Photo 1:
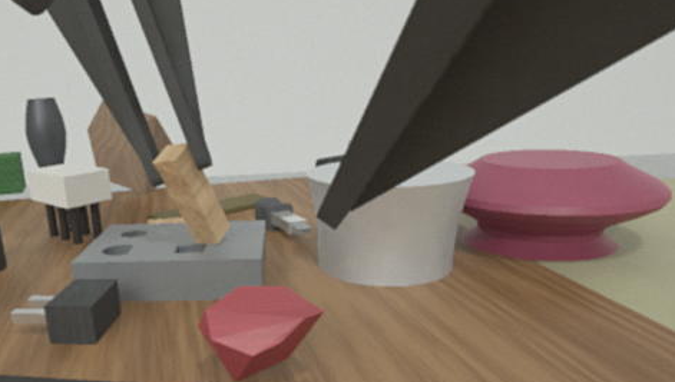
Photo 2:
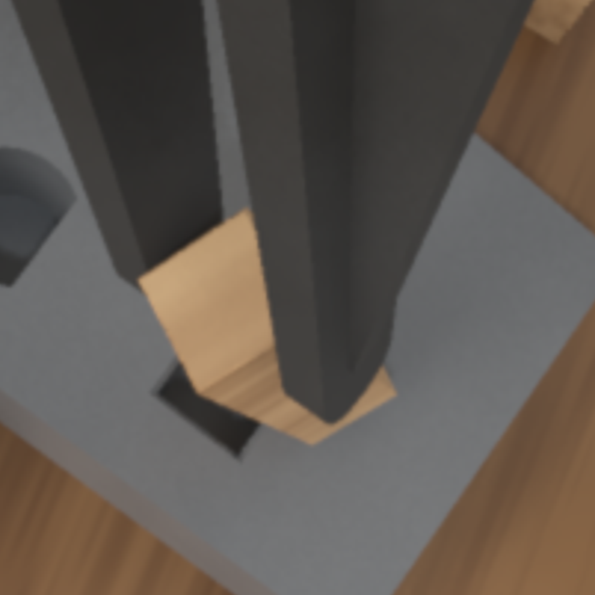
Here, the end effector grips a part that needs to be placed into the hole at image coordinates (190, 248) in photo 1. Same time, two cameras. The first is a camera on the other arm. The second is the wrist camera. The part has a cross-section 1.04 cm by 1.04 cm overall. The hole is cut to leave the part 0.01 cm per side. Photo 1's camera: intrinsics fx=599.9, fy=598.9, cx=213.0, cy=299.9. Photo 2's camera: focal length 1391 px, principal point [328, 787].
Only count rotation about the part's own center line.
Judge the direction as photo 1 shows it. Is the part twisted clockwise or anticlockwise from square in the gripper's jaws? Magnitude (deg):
Clockwise, 26°

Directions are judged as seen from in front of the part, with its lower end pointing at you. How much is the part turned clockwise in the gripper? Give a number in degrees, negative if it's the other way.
-26

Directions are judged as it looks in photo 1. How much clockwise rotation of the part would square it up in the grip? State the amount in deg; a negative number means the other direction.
-26

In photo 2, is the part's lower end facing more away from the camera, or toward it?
Away
